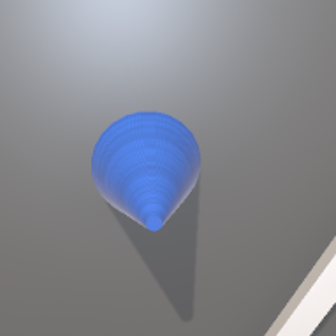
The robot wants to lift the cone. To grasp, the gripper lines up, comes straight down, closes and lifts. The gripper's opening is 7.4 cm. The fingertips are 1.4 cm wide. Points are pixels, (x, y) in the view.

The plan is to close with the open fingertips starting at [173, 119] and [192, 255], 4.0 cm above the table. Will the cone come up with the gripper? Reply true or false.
false
